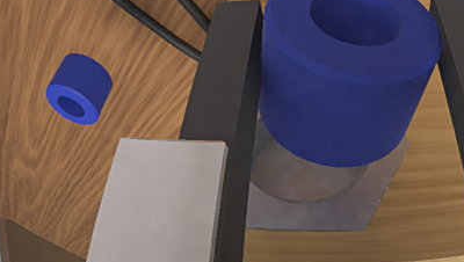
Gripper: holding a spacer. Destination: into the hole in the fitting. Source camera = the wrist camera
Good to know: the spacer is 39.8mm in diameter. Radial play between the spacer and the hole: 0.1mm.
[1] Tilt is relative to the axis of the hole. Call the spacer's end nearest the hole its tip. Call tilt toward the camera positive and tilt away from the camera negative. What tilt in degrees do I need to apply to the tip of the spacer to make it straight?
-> -3.2°
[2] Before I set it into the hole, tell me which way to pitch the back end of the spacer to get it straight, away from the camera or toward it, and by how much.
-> Toward the camera by 3.2°
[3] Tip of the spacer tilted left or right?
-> Left
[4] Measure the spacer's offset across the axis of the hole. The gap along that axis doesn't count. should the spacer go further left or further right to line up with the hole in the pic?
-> further left
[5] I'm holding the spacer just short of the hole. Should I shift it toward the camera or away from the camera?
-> I should shift it away from the camera.
